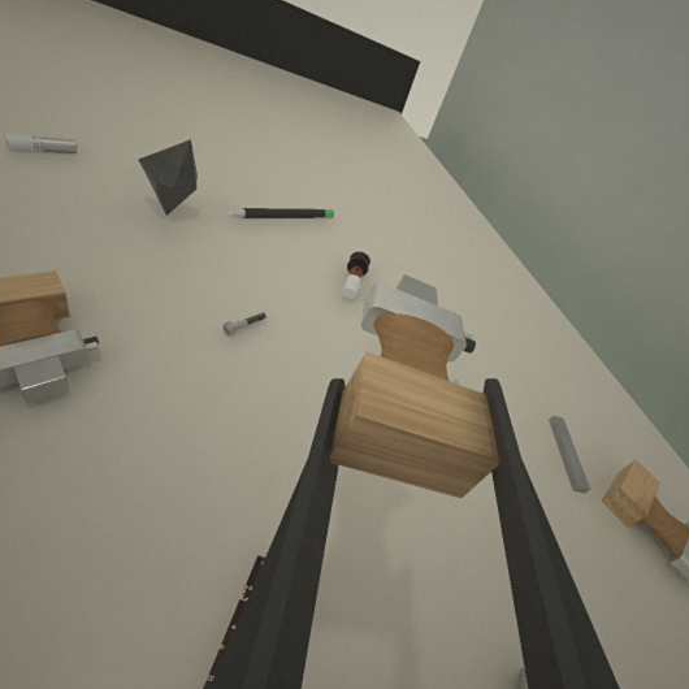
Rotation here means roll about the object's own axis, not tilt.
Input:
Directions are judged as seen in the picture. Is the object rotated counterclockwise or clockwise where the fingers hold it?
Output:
clockwise
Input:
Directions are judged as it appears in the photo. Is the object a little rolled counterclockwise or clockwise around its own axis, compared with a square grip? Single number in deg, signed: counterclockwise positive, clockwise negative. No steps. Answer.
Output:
-26.9
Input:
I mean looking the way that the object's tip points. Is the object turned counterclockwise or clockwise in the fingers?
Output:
clockwise
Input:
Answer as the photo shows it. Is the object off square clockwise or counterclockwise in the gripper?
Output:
clockwise
